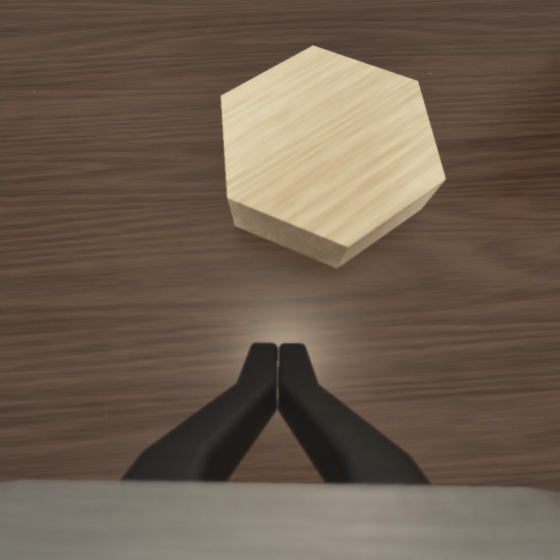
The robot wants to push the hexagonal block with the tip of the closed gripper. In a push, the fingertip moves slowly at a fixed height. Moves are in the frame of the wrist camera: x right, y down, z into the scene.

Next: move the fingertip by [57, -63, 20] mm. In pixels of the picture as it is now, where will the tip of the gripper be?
[424, 186]

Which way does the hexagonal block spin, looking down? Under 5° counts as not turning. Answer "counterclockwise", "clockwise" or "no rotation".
counterclockwise
